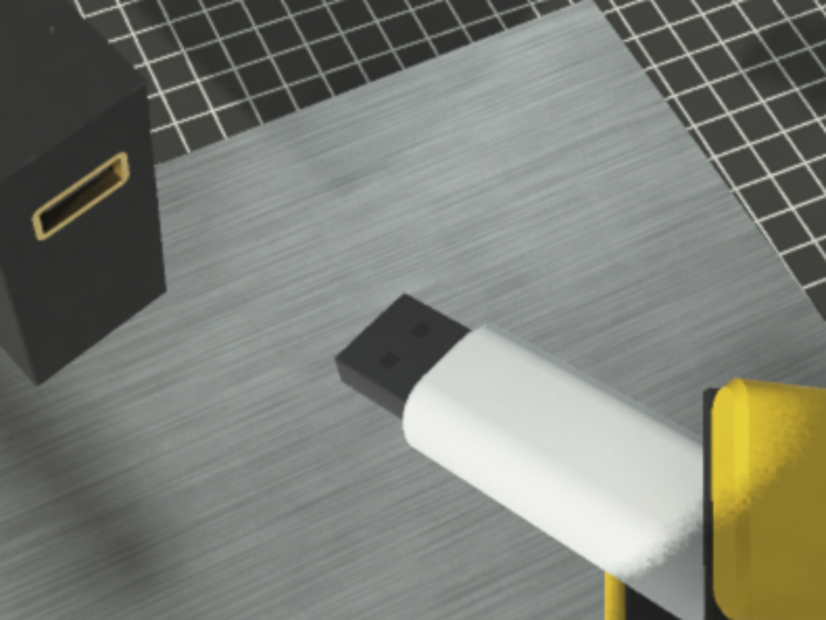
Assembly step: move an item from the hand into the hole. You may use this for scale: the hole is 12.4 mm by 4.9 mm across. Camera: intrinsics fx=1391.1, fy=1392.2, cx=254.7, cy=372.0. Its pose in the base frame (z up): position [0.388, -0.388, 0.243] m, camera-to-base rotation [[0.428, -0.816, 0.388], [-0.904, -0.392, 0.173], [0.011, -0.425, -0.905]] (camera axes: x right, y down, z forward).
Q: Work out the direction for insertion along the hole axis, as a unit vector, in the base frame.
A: [0.40, 0.92, 0.00]
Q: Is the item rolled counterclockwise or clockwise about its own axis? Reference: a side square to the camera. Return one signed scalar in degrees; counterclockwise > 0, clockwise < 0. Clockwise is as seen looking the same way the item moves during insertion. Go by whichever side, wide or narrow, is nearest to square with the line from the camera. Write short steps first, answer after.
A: Across its tip, its midline runs from [336, 369] to [406, 303]
Square to the camera, that would run from [345, 381] to [398, 291]
So it's rolled about 27° clockwise
Final answer: -27
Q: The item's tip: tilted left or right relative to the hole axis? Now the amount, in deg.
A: Left, 11 degrees
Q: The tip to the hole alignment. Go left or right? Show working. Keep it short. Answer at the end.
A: Tip at [372, 336], hole at [81, 196]
Gap along the axis ≈ 37.0 mm
Pushed straight in, it lands at [167, 132]
Its miss has a component of 106.3 px right
Scale that way ≈ 8.19 px/mm
Offset = 106.3 / 8.19 = 13.0 mm
Final answer: Left
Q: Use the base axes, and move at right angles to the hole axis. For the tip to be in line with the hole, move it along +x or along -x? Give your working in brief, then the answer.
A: Move right ≈ -13.0 mm, along [0.86, -0.38, 0.34]
Move to the far side ≈ -3.8 mm, along [0.31, -0.14, -0.94]
x: -13.0 × 0.86 + -3.8 × 0.31 = -12.4 mm
Final answer: -x
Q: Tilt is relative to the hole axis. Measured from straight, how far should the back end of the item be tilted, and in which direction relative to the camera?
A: 18°, away from the camera
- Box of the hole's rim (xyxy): [38, 156, 123, 235]
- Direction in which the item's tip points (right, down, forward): [-0.67, -0.44, 0.59]
